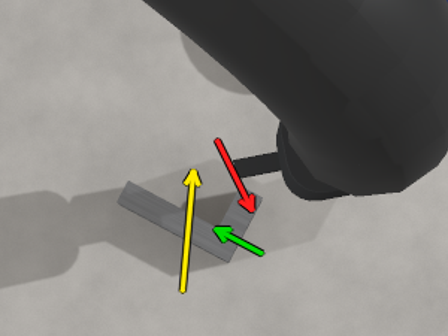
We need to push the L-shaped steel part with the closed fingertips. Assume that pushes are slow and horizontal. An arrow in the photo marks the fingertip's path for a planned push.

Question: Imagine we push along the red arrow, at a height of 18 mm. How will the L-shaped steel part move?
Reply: It slides, and turns clockwise by about 25° (seen from above).
